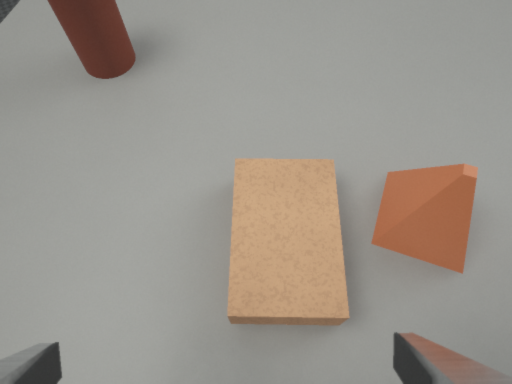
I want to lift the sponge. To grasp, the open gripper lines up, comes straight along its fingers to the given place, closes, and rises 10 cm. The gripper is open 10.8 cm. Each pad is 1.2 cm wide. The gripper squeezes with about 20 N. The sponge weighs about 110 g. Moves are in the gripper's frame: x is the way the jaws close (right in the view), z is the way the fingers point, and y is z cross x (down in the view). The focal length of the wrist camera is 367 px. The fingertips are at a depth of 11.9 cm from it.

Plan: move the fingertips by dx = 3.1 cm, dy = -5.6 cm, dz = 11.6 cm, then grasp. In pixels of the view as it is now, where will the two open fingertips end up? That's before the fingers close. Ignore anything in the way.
[200, 165] and [374, 160]

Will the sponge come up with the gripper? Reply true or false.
true
